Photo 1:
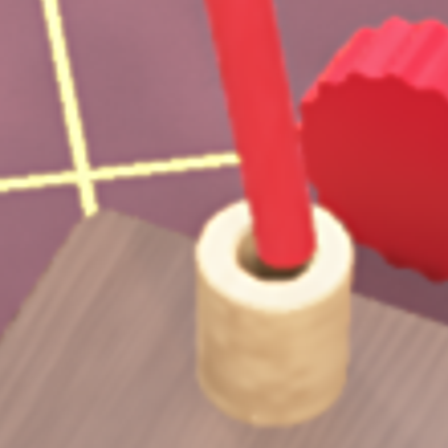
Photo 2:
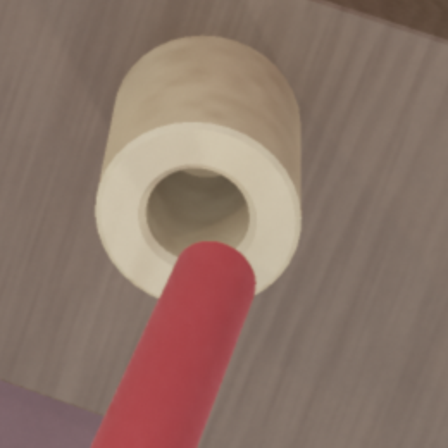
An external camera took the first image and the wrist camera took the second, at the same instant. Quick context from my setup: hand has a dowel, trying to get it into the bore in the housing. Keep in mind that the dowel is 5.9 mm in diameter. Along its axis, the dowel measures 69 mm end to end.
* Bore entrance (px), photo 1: (275, 250)
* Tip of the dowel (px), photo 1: (287, 244)
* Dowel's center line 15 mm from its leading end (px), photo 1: (264, 131)
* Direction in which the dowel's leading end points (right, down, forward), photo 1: [0.16, 0.74, 0.65]
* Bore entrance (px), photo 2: (197, 218)
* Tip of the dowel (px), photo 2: (214, 278)
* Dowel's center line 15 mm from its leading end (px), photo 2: (169, 387)
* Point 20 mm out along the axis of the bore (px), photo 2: (183, 360)
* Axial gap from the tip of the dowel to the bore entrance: 3.9 mm
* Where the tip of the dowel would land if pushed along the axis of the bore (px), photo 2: (216, 253)
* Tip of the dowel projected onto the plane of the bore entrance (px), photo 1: (286, 272)
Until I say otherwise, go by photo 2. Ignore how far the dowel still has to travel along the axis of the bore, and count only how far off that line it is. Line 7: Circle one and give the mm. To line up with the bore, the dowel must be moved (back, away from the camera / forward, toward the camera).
Forward, toward the camera, 2.6 mm
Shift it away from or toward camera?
Toward
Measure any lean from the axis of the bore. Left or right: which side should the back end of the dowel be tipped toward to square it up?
Right
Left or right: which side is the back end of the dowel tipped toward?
Left
